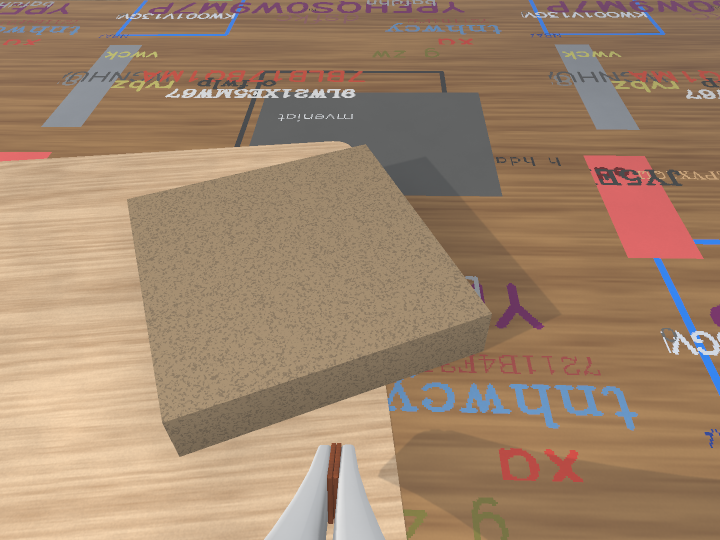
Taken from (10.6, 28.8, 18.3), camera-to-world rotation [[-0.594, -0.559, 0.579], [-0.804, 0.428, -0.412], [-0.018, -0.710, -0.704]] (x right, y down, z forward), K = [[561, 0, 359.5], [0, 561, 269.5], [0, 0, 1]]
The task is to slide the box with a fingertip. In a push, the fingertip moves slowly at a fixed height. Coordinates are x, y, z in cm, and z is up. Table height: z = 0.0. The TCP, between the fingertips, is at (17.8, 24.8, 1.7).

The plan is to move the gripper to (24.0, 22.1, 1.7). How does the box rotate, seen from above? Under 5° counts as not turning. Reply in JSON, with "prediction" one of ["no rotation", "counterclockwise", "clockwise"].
{"prediction": "no rotation"}

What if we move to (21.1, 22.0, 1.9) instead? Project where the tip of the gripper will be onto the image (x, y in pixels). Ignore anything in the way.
(346, 348)
